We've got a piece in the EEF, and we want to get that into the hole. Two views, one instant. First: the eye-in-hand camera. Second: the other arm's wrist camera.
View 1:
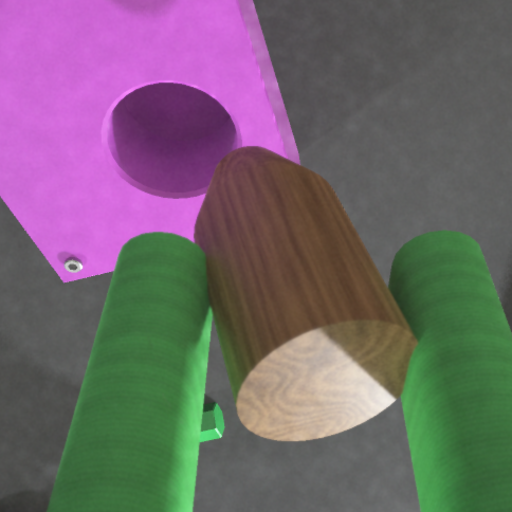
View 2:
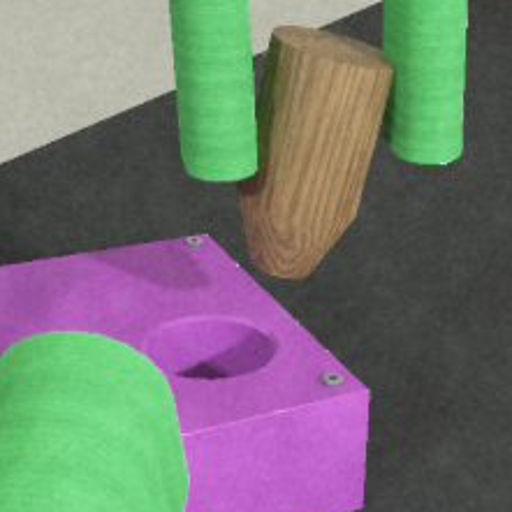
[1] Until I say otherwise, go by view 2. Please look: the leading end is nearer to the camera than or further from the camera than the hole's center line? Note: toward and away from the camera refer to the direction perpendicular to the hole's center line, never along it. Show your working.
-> View 2: leading end at (280, 265), hole at (210, 345)
View 1: leading end at (247, 175), hole at (172, 143)
Let g be the gap along the axis, d the offset away from view 2's camera, and s the offset to the right in view 2
s ≈ 14.4 mm
In view 2 it looks 16.6 mm out along the axis: 0.88 g + 0.48 d - 0.02 s = 16.6
In view 1 it looks 3.5 mm out along the axis: 0.55 g - 0.83 d - 0.05 s = 3.5
Solving: g = 16.1 mm, d = 5.6 mm
Answer: Further
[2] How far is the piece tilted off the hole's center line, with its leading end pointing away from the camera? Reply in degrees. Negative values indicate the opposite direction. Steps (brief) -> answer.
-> If it were straight, the piece would be seen about 65° from end-on
It's seen about 67° from end-on
Its tail end leans 67 - 65 = 2° further from the camera, so its leading end points nearer to the camera
Answer: -2
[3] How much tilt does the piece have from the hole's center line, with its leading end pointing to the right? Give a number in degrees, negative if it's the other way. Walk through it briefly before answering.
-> Leading end at (280, 265)
30 mm back along its center line: (314, 130)
If it were straight, that would be at (283, 127)
The difference has a component of 31.5 px to the right
At about 5.07 px/mm, that's 31.5 / 5.07 = 6.2 mm
Its tail end leans asin(6.2 / 30) = 12° that way, so its leading end points to the left
Answer: -12
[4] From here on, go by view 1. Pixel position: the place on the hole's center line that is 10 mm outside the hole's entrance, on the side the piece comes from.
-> (168, 172)
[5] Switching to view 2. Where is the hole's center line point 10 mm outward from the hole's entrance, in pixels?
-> (210, 302)
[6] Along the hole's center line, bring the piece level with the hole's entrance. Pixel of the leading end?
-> (279, 333)
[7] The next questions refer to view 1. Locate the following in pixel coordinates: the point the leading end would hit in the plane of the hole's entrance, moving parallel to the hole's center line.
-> (246, 128)
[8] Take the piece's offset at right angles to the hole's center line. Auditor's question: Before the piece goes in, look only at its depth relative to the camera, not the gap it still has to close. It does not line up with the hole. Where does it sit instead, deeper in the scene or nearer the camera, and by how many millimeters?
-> Nearer the camera, 5.0 mm
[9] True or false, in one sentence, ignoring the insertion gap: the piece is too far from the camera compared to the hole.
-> False, it is not too far from the camera.
